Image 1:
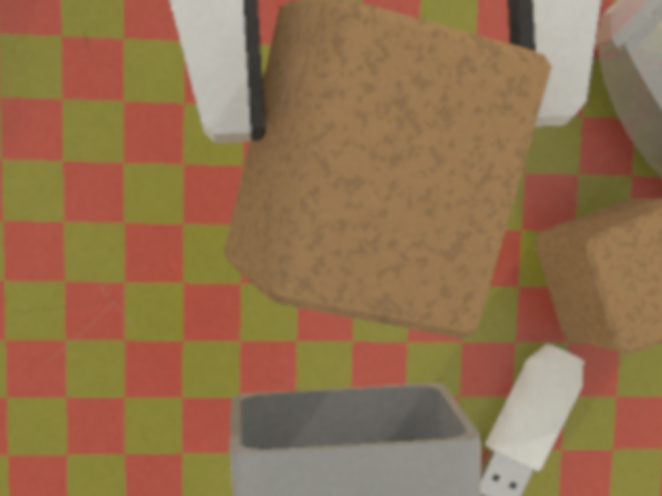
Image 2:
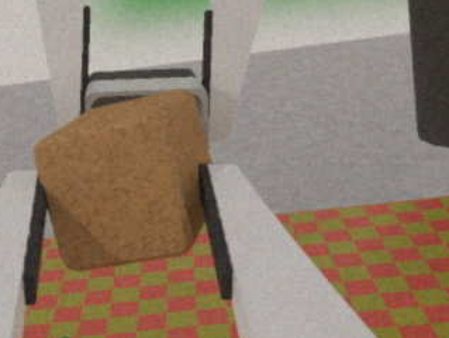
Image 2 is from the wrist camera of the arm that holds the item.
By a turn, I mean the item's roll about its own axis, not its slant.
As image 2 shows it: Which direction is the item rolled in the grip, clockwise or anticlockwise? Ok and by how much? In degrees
Anticlockwise, 13°

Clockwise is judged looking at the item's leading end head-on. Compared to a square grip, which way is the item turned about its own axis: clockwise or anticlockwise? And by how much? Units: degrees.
Clockwise, 13°

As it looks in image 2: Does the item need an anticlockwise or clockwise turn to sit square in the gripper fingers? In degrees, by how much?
Clockwise, 13°

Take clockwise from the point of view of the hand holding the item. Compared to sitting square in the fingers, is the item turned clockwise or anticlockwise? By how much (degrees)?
Anticlockwise, 13°

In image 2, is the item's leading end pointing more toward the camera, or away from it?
Away
